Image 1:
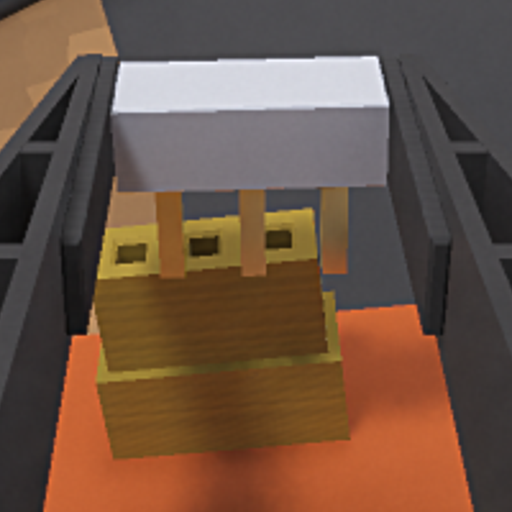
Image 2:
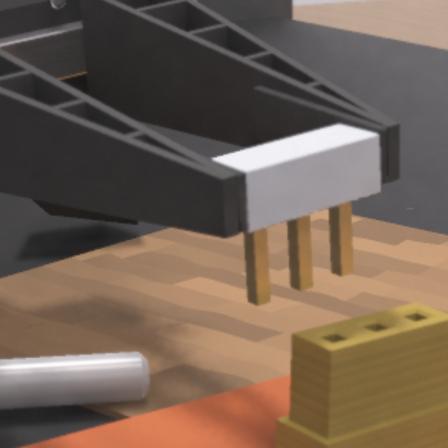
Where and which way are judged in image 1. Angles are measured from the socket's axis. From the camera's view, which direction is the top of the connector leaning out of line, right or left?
Right
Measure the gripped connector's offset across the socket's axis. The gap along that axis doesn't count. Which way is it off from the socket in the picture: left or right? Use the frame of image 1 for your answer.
Right
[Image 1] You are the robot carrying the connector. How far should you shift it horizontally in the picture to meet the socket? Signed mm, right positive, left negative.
-7.2 mm
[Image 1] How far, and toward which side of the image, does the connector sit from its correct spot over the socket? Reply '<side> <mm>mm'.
right 7.2mm
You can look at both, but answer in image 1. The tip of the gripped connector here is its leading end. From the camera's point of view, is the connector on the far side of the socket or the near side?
The near side
